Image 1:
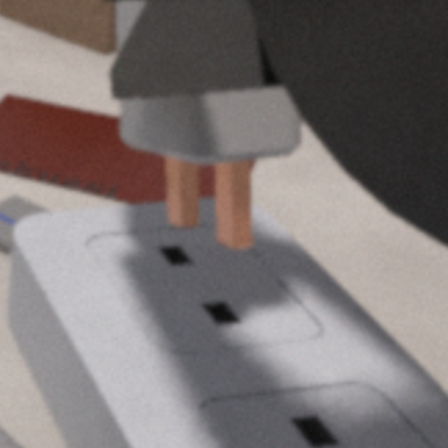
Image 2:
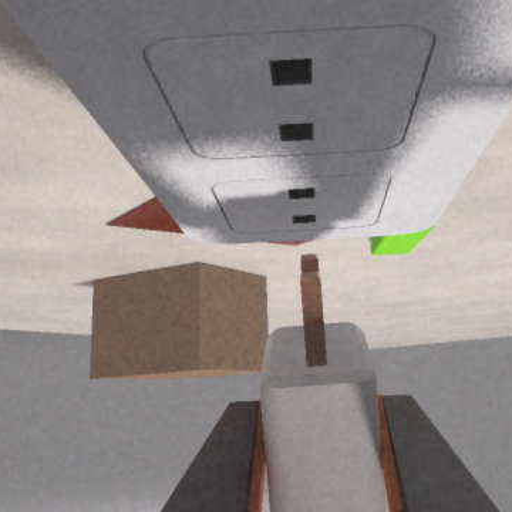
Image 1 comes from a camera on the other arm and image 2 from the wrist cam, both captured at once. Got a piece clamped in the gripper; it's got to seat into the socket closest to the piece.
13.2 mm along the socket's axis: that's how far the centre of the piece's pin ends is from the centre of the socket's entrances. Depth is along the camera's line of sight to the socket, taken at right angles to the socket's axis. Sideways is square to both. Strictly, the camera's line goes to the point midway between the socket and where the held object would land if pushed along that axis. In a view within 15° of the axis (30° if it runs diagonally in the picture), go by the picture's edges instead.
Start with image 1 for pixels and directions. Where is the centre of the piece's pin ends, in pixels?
(207, 235)
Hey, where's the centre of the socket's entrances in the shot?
(197, 283)
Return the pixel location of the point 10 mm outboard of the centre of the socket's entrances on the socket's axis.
(204, 243)
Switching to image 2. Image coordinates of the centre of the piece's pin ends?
(309, 264)
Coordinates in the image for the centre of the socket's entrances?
(303, 207)
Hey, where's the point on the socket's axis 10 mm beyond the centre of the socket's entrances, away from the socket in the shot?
(305, 251)
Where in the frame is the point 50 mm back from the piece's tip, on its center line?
(326, 493)
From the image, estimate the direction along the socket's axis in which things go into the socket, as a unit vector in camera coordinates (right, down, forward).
[-0.05, -0.95, 0.30]
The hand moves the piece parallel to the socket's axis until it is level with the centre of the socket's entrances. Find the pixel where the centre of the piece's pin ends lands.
(306, 204)
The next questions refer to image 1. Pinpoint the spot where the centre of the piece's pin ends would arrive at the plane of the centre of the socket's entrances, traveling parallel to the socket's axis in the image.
(197, 288)
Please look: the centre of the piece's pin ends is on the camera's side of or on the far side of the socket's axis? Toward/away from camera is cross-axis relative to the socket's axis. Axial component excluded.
camera's side
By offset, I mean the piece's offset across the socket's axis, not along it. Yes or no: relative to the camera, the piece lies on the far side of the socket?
No
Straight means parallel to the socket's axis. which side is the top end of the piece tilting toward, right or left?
left
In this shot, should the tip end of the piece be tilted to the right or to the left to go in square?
It should be tilted to the left.
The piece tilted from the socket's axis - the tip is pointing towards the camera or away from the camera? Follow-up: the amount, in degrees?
towards, 17.4 degrees
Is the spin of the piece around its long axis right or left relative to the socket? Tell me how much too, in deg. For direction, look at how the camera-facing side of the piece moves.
0.0 degrees
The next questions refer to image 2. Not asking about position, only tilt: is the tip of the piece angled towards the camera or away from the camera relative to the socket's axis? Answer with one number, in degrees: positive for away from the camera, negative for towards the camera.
-20.6
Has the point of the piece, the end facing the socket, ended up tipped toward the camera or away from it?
Toward the camera
